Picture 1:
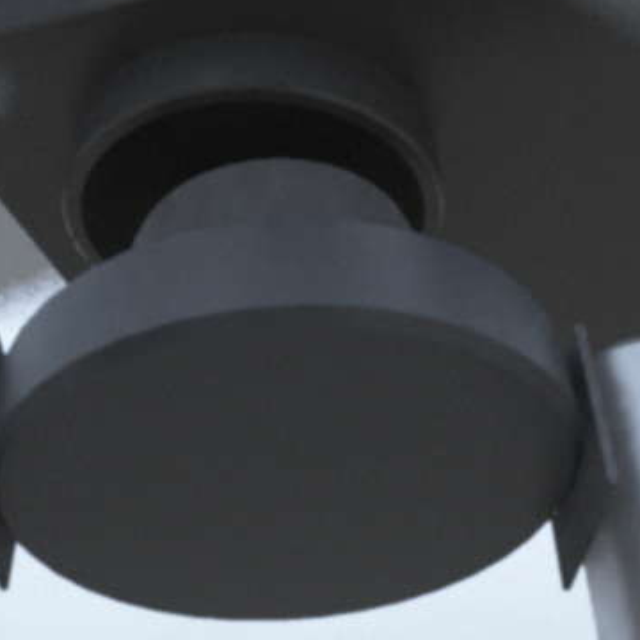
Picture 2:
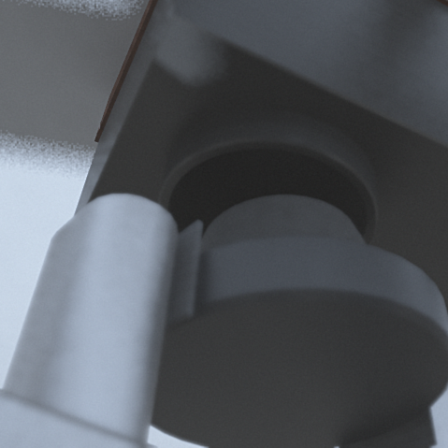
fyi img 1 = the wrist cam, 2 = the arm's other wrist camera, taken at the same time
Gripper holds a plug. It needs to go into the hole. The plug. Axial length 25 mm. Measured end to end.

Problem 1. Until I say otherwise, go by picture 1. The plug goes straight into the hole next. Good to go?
Not yet. Swing the plug's tail end 3.1° left and 4.6° away from the camera, pivoting on its leading end. Shift the plug 2 mm left and 1 mm away from the camera. Then push it straight in.
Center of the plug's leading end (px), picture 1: (273, 258)
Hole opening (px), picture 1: (253, 221)
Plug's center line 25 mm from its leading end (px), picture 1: (288, 496)
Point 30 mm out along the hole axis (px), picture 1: (246, 509)
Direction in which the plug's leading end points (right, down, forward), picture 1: [-0.06, -0.72, 0.69]
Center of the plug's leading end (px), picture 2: (280, 249)
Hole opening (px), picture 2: (267, 221)
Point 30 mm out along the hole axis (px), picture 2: (255, 384)
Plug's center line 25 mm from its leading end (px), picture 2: (289, 388)
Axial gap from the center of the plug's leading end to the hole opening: 5 mm
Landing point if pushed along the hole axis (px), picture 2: (281, 223)
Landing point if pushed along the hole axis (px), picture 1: (273, 212)
